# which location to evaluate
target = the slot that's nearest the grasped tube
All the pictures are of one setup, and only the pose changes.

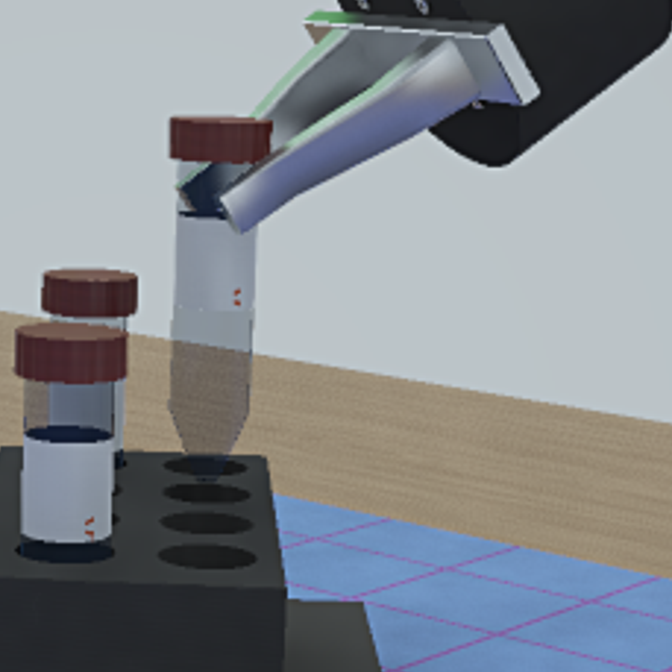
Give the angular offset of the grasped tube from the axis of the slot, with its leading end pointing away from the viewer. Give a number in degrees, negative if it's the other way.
0
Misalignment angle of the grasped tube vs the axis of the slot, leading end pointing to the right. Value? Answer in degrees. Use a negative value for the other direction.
0
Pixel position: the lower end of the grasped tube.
(206, 481)
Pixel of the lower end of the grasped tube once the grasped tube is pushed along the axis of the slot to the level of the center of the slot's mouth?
(205, 493)
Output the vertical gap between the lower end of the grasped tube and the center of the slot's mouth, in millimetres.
3.4

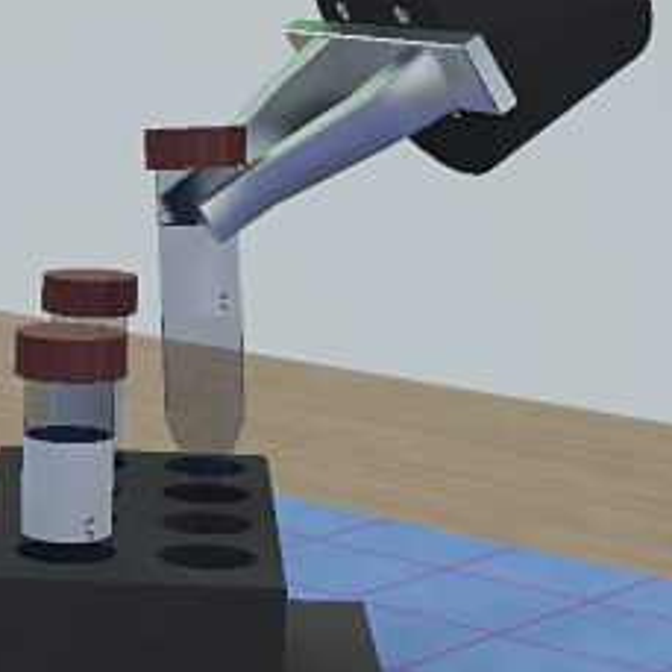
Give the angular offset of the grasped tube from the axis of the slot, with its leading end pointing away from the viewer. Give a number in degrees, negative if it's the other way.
-3
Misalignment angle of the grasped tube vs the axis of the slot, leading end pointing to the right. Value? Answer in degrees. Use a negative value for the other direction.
4
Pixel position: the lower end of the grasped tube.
(208, 489)
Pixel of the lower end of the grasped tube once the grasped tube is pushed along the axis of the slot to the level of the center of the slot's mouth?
(207, 494)
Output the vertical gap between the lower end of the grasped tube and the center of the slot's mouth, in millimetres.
1.2

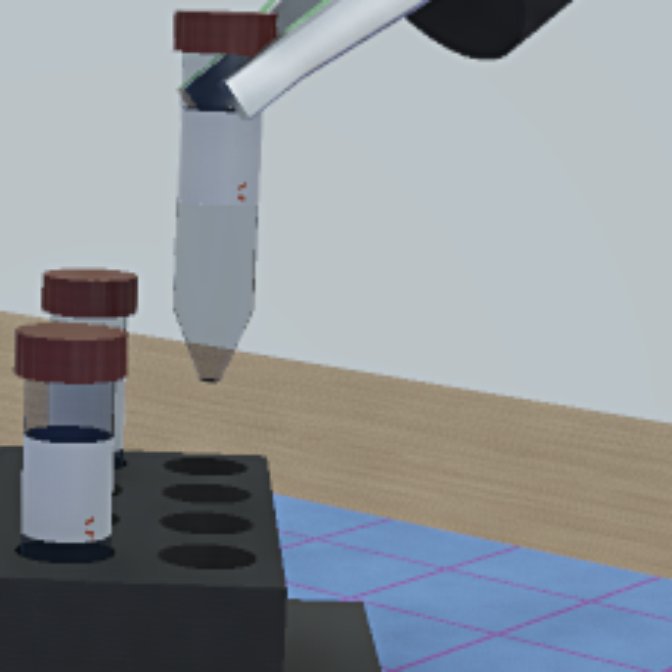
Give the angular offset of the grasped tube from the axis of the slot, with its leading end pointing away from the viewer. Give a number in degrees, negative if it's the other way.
0
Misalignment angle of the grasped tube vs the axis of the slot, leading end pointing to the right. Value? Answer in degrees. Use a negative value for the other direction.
0
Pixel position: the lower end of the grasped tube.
(209, 380)
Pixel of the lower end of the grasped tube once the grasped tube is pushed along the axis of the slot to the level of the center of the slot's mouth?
(205, 493)
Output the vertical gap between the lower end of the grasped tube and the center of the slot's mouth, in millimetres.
30.4

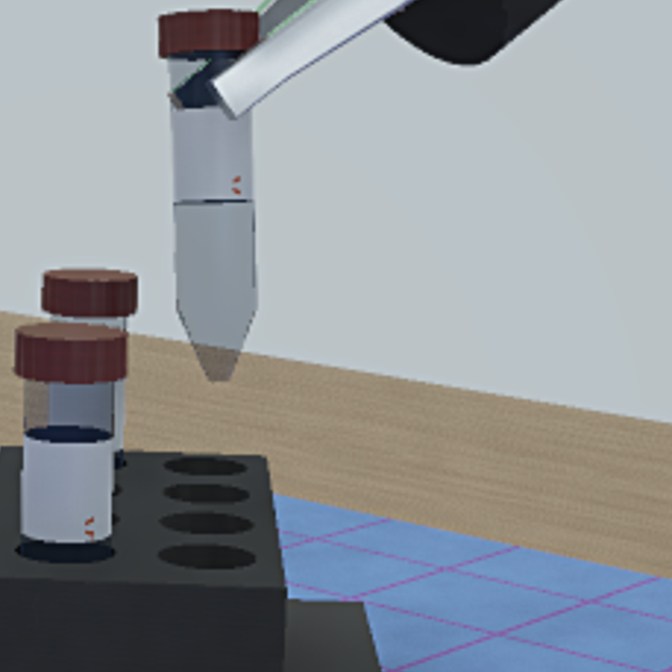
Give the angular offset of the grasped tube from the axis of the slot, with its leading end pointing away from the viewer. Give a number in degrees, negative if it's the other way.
-8
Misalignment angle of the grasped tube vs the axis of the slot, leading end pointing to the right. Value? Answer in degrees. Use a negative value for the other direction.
4
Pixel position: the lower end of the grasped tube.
(218, 381)
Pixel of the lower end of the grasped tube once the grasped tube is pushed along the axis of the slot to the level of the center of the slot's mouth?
(214, 493)
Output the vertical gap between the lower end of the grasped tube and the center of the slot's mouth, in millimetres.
30.1

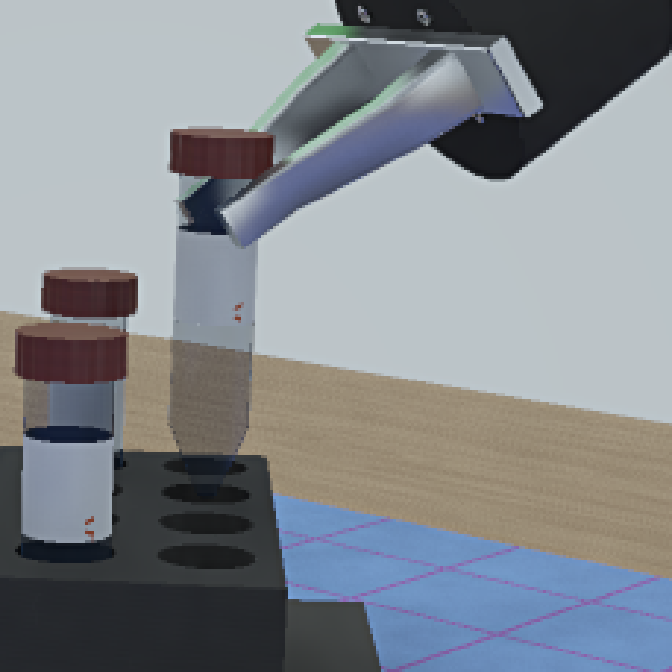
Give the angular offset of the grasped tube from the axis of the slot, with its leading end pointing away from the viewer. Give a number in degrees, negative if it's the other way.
1
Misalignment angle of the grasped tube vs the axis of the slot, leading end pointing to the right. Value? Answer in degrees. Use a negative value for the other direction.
0
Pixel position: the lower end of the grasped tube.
(205, 494)
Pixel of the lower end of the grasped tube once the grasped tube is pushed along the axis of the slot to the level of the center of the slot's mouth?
(205, 495)
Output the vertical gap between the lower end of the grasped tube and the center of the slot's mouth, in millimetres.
0.2

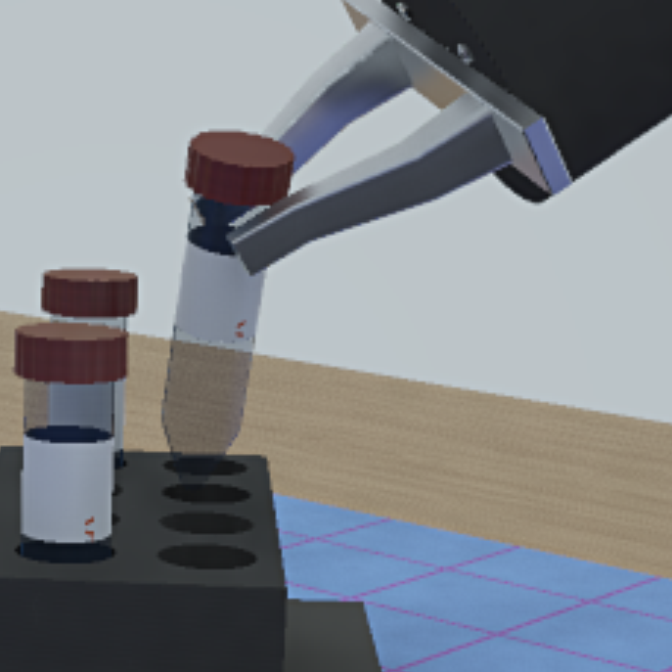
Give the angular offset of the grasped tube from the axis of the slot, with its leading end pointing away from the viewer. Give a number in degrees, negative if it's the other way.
15
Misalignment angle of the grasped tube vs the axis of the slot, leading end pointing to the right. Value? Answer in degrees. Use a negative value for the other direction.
-6
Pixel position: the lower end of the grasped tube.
(191, 486)
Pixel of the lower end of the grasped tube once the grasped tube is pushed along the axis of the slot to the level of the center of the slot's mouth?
(191, 491)
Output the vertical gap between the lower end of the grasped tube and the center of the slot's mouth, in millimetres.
1.3

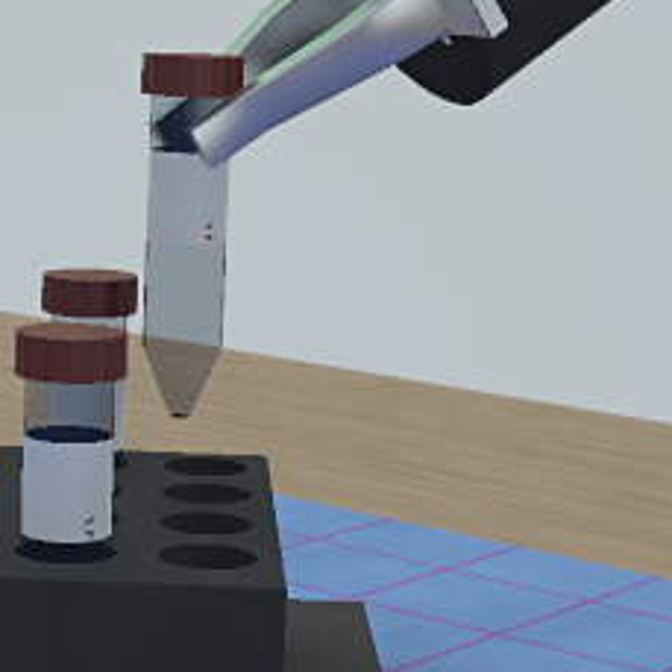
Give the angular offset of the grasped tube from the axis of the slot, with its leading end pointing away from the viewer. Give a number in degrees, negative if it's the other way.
0
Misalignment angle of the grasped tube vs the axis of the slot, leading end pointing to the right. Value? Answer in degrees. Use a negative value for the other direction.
0
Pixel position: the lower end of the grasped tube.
(179, 416)
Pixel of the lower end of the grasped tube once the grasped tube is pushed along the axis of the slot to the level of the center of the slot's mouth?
(177, 485)
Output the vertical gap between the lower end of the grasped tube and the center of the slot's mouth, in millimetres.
19.1

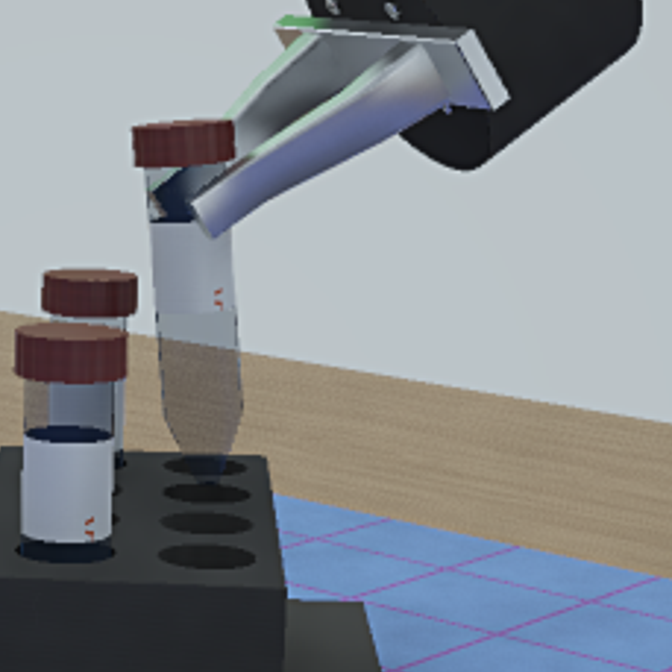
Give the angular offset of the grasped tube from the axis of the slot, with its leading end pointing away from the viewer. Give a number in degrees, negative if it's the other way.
0
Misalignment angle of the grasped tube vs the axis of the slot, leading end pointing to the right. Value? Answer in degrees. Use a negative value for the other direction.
6
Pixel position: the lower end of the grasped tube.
(208, 483)
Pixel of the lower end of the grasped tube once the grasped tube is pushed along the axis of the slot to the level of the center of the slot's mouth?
(208, 493)
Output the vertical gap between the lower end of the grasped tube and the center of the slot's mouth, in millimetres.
2.6
